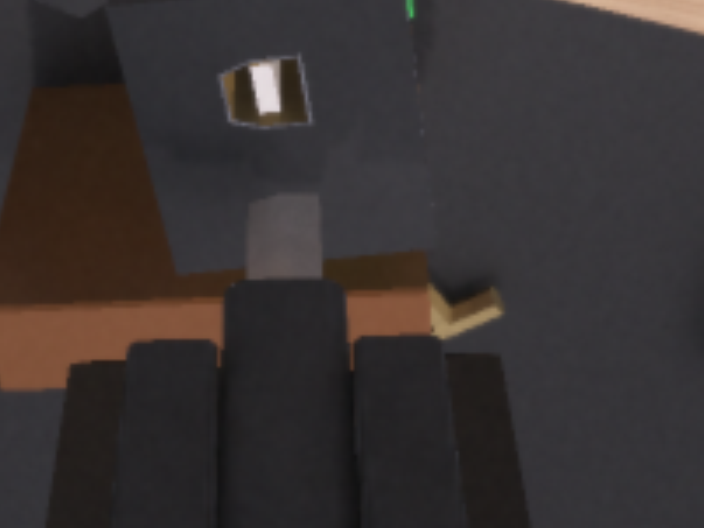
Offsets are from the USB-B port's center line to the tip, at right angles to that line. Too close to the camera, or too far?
Too far.

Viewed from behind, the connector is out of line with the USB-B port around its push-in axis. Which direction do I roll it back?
Counterclockwise

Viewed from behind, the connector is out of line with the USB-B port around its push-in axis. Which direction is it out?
Clockwise

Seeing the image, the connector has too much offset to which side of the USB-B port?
The right
